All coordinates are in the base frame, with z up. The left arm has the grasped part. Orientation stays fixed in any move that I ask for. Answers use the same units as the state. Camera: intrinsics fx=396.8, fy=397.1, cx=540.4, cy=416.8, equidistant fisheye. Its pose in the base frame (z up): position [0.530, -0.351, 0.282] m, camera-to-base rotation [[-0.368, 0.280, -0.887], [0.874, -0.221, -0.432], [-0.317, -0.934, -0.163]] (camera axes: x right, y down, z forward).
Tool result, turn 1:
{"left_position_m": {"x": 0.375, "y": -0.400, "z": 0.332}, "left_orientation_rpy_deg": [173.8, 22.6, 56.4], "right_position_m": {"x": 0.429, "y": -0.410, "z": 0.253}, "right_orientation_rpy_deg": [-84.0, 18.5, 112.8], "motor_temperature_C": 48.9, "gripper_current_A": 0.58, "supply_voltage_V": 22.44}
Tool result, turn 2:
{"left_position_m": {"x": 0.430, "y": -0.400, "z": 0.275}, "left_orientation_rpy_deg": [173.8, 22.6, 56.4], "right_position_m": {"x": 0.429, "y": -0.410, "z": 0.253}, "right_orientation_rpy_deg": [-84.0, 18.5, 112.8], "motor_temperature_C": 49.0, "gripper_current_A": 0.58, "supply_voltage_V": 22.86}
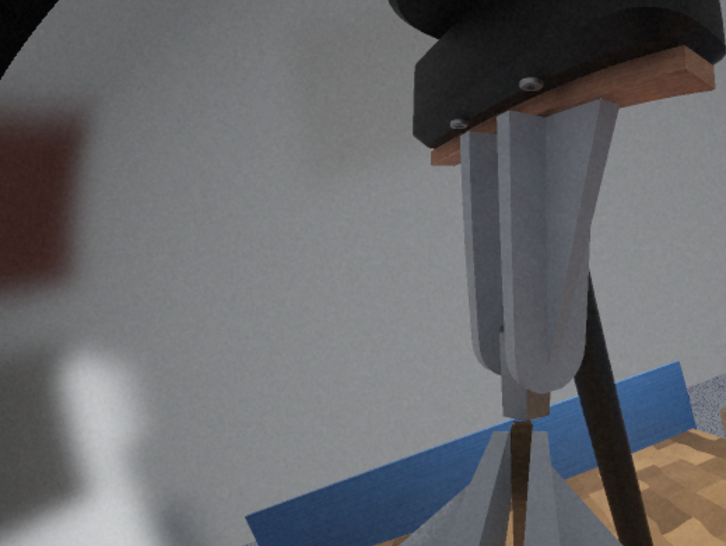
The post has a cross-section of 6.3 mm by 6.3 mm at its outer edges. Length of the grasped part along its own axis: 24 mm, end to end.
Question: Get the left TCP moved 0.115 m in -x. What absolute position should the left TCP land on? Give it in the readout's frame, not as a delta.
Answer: {"x": 0.315, "y": -0.400, "z": 0.275}
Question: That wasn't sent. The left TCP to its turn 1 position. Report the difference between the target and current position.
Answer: {"x": -0.055, "y": 0.000, "z": 0.057}
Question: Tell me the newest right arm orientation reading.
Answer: [-84.0, 18.5, 112.8]
